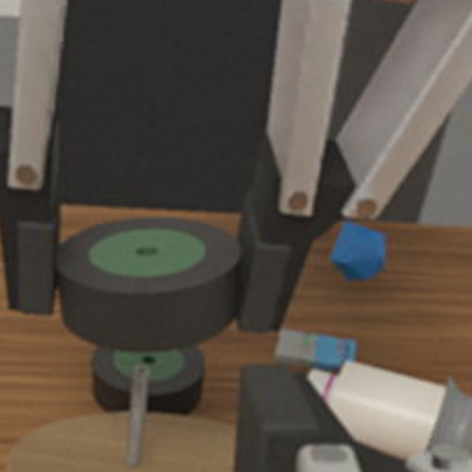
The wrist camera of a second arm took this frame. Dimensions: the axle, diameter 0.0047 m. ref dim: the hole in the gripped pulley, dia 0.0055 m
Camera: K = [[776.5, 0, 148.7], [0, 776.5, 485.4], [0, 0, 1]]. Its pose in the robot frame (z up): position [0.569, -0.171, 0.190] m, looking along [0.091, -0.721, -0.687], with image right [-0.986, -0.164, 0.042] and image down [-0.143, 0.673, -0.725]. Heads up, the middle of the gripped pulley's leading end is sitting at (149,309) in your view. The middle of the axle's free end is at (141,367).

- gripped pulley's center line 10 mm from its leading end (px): (148,272)
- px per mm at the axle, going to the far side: 0.9
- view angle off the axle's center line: 74°
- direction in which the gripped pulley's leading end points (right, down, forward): [0.04, 0.77, 0.64]
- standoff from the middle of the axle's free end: 22.0 mm
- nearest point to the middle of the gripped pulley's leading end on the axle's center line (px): (148,291)
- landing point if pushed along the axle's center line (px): (141,392)
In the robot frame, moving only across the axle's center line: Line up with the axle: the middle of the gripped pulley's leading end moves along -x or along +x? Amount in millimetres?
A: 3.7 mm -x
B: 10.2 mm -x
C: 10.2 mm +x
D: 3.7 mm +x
D
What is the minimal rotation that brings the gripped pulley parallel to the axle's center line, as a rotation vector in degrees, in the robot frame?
[16, -5, -2]
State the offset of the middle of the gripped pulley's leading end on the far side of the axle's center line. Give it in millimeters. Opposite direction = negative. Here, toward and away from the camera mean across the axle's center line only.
-24.5
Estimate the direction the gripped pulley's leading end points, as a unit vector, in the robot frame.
[-0.09, 0.05, -0.99]
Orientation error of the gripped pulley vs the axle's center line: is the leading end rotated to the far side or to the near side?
far side
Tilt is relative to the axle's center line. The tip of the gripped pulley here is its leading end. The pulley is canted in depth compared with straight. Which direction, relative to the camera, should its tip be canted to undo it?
Toward the camera
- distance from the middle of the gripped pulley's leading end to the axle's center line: 24.5 mm
